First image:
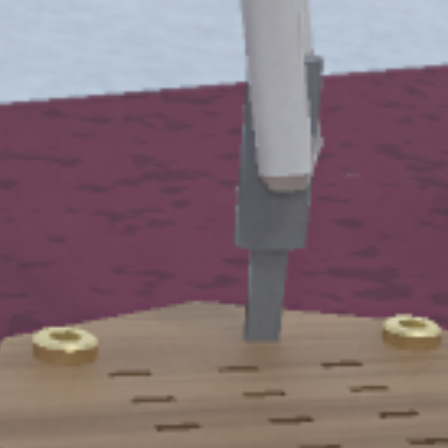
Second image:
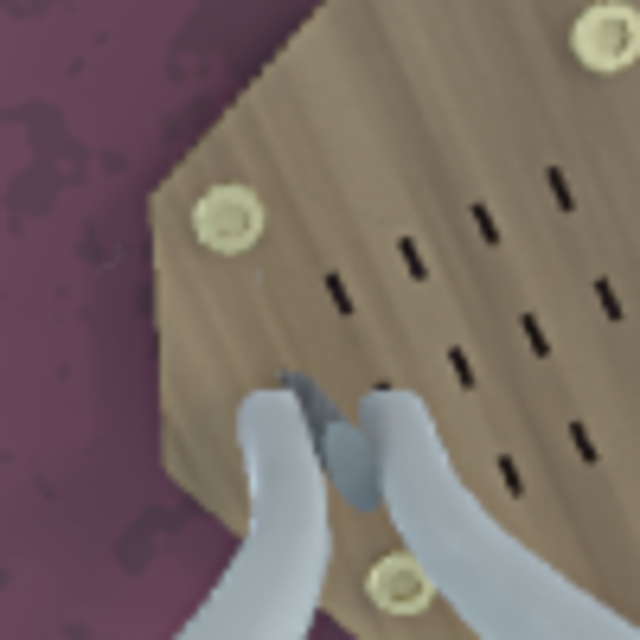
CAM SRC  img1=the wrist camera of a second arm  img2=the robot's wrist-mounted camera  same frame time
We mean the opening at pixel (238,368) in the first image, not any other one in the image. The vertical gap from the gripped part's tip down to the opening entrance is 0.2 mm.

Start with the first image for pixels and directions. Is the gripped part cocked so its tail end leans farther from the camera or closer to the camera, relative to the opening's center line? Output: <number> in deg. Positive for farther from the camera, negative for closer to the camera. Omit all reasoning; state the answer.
-3
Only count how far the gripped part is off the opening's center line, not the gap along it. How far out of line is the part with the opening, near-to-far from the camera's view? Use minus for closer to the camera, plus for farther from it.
+9.9 mm
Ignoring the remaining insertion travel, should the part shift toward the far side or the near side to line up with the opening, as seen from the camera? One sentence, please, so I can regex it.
It should shift toward the near side.
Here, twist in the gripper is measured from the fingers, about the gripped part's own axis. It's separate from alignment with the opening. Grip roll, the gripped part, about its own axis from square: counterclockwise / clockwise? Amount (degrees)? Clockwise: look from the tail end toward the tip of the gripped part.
Can't tell exactly from this view: probably between 1 deg counterclockwise and 38 deg counterclockwise. A closer look or another angle would help.
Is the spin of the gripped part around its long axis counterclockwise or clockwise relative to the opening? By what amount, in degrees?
Hard to tell from this view: somewhere between 10 deg clockwise and 27 deg counterclockwise. A closer look or another angle would help.
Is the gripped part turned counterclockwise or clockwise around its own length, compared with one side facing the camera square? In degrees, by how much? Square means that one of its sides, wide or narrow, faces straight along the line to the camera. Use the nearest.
Unclear from this view: probably between 6 deg clockwise and 36 deg counterclockwise. A closer look or another angle would help.
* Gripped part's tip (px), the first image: [261, 340]
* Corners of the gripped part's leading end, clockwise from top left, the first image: [242, 339], [277, 338], [279, 341], [245, 342]
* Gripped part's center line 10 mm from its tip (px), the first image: [268, 256]
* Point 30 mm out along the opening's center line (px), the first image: [256, 93]
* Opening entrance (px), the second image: [390, 402]
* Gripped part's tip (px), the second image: [289, 387]
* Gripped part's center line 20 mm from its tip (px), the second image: [326, 433]
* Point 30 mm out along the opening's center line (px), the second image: [451, 485]
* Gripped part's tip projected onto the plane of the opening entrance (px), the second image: [289, 387]
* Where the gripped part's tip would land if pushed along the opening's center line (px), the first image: [261, 341]
